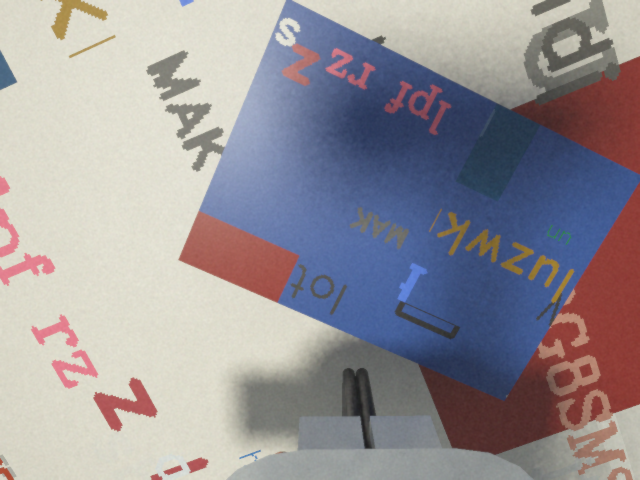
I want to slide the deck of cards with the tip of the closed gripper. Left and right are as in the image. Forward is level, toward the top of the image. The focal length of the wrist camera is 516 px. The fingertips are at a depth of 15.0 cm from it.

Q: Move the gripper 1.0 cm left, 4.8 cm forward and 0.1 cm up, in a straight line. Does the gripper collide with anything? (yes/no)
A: yes

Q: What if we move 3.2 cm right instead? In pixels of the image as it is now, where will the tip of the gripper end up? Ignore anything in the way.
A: (463, 404)

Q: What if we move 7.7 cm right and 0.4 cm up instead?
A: (628, 411)

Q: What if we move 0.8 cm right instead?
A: (383, 404)

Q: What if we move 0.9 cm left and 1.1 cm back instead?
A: (324, 438)
